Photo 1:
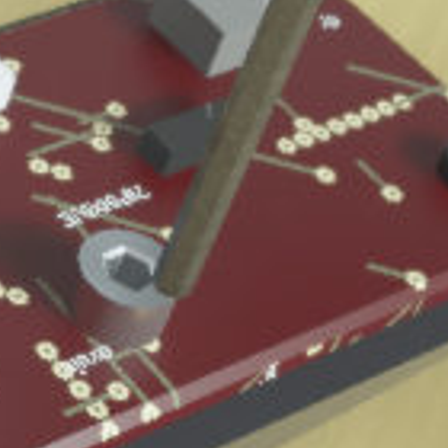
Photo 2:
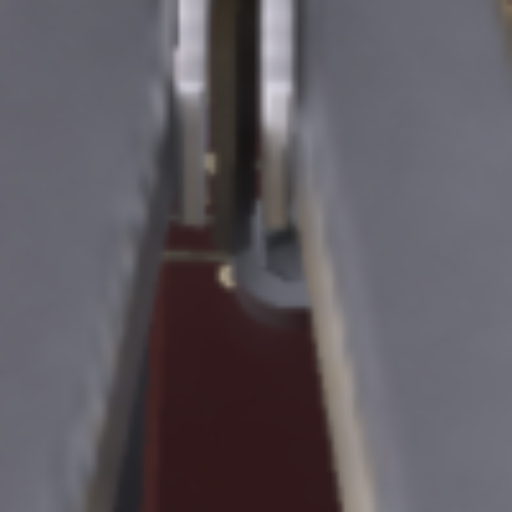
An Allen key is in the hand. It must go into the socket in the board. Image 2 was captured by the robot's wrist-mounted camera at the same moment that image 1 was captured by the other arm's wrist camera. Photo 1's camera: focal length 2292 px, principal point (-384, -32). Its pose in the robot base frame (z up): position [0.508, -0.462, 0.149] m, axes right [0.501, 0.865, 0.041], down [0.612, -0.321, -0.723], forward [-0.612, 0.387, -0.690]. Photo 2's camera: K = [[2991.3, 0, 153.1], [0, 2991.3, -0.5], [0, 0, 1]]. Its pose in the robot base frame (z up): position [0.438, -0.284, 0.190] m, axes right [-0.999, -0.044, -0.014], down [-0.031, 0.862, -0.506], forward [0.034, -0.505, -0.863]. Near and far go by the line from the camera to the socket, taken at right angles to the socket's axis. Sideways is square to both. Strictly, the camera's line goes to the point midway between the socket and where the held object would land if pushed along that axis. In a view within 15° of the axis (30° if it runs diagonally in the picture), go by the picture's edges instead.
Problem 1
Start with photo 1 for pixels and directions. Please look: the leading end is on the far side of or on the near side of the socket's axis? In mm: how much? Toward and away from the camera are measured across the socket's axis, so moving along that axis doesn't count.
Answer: 2 mm to the near side
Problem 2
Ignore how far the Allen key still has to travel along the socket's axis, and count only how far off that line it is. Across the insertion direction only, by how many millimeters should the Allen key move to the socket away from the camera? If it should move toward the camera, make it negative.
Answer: +2 mm
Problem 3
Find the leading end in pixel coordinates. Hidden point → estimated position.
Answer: (170, 286)
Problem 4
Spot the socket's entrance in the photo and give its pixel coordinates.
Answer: (130, 268)
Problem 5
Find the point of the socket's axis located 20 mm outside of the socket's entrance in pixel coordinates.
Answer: (209, 78)
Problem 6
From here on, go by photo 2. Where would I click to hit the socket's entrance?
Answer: (292, 249)
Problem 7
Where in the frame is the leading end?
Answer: (233, 235)
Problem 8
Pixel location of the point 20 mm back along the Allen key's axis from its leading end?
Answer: (234, 120)
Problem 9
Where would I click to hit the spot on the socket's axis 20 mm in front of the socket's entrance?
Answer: (300, 137)
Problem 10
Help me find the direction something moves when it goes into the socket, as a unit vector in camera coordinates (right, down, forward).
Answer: [0.02, 0.41, 0.91]
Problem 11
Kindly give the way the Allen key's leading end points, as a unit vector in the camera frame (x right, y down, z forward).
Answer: [0.02, 0.41, 0.91]
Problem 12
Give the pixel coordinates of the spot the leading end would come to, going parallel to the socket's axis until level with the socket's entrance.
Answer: (232, 246)
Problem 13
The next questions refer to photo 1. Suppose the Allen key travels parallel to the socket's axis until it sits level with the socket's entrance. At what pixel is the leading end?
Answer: (162, 304)
